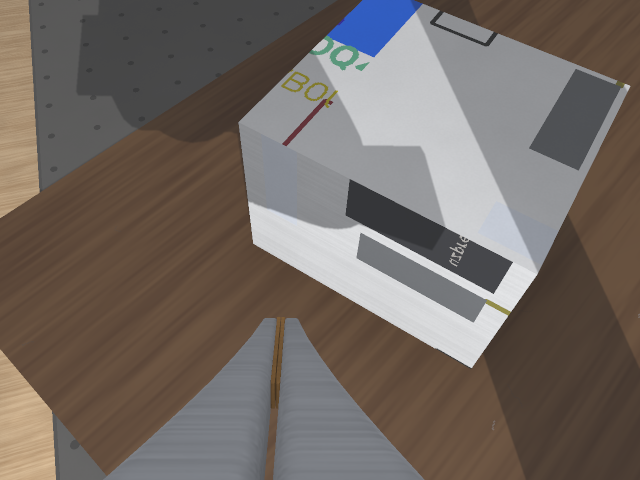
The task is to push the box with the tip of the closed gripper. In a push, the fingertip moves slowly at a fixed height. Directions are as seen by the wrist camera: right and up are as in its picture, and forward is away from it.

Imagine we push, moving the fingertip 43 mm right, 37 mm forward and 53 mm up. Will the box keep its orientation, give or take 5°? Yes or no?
Yes

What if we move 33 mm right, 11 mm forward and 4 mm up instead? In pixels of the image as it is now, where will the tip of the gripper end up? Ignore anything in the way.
(399, 309)

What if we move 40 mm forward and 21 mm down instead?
(289, 370)

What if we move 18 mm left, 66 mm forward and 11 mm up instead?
(244, 273)

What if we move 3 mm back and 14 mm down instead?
(279, 383)

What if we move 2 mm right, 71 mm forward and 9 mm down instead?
(299, 322)

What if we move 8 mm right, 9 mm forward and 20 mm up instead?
(312, 253)

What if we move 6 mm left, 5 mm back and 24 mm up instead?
(256, 236)
